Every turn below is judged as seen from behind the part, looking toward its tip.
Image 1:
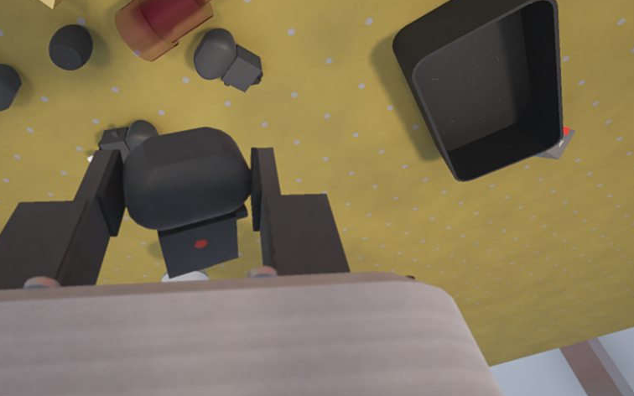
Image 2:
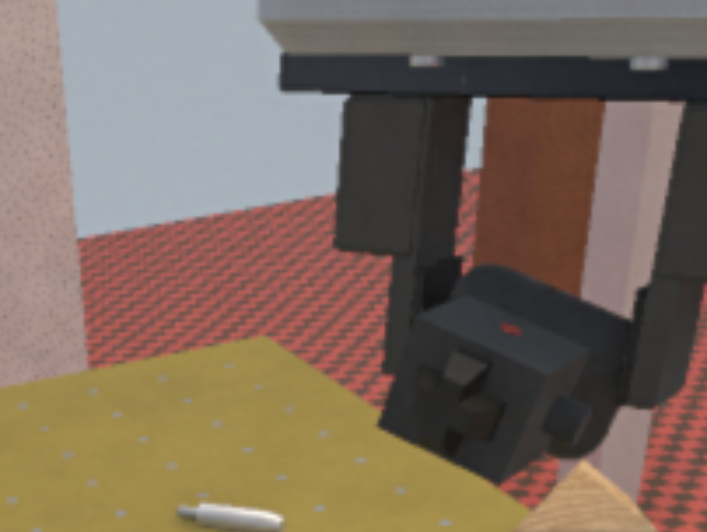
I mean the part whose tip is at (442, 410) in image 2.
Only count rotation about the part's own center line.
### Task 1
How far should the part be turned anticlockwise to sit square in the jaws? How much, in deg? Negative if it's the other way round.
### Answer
-16
